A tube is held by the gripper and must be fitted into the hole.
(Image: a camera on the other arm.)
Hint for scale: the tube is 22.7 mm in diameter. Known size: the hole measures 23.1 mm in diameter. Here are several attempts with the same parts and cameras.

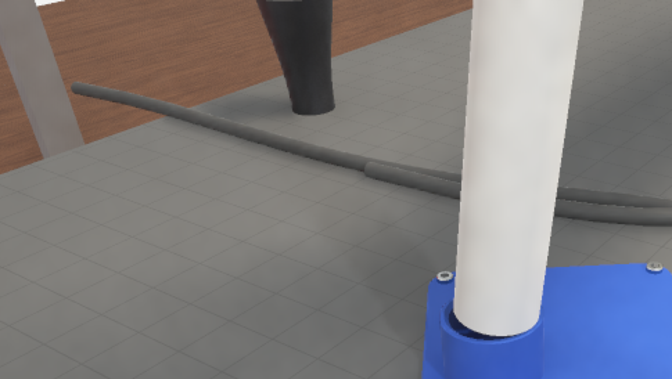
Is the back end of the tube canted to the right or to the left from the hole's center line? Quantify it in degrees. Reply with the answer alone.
7.1° right

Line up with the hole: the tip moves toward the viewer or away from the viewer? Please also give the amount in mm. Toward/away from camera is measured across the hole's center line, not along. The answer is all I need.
1.4 mm away

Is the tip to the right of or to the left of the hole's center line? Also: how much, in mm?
1.3 mm right

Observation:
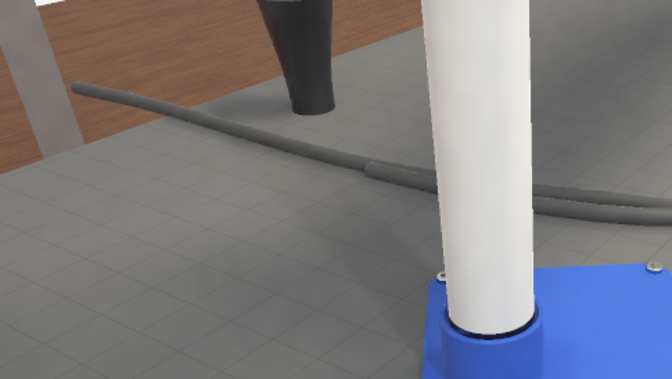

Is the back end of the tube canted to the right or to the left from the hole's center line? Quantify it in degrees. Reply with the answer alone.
0.0°

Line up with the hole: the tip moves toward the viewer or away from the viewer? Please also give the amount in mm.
0.0 mm

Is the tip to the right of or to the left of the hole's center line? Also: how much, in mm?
0.0 mm

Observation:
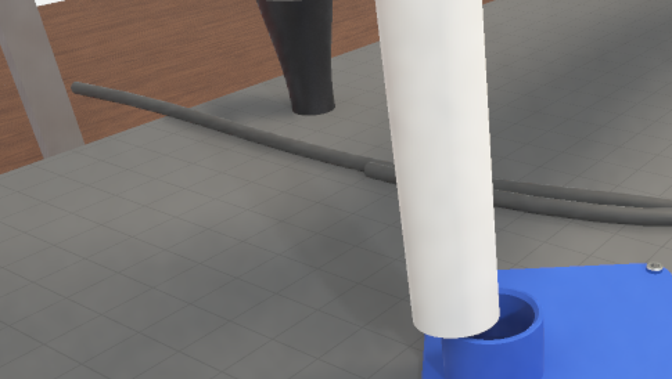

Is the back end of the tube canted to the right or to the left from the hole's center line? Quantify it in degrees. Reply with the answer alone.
0.3° left

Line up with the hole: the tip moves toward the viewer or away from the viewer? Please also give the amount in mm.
2.2 mm away

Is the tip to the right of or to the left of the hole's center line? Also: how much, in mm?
9.3 mm left

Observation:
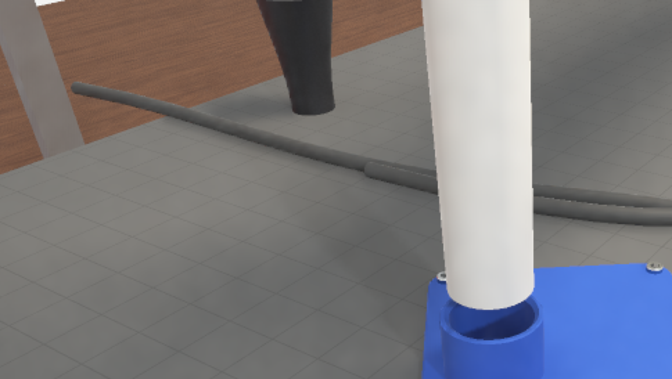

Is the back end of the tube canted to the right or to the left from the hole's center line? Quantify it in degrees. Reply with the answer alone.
0.0°

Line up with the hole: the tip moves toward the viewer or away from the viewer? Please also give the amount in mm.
0.1 mm toward

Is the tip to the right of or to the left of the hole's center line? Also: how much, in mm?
0.1 mm right

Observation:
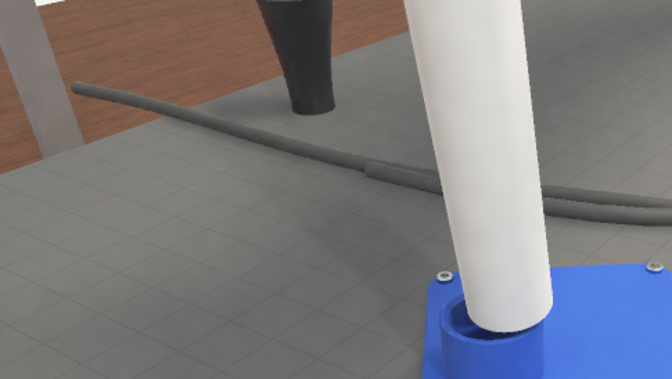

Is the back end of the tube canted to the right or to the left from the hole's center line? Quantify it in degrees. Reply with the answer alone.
5.3° left

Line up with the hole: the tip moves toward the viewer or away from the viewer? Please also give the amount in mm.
1.2 mm away

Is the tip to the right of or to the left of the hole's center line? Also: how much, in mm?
4.9 mm right

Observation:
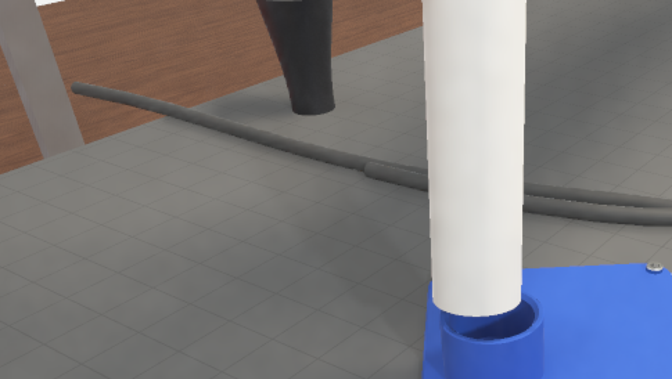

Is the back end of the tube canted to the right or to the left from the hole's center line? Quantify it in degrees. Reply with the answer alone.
2.8° right

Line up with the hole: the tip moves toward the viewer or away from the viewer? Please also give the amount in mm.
3.9 mm away

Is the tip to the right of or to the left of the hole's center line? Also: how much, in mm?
3.6 mm left

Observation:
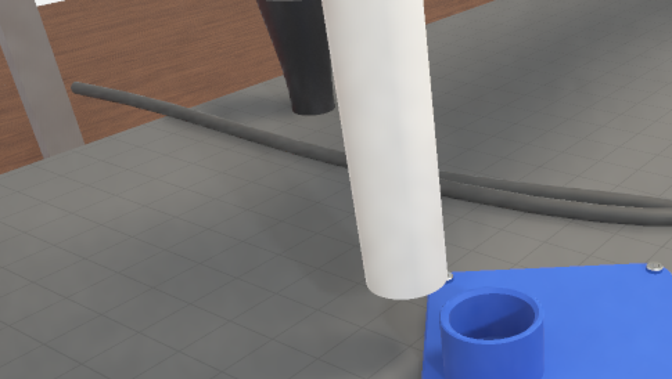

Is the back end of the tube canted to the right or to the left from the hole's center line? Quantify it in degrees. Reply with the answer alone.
0.1° left

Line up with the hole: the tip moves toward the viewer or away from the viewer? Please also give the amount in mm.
18.2 mm toward

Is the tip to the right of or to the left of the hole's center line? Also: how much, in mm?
22.0 mm left

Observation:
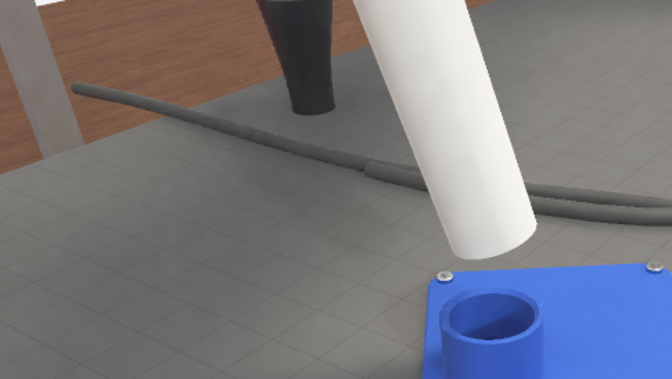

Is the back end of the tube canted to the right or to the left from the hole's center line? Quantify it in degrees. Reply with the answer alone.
15.6° left

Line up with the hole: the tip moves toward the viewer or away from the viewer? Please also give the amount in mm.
3.9 mm toward

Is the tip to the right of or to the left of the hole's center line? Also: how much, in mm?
1.7 mm right
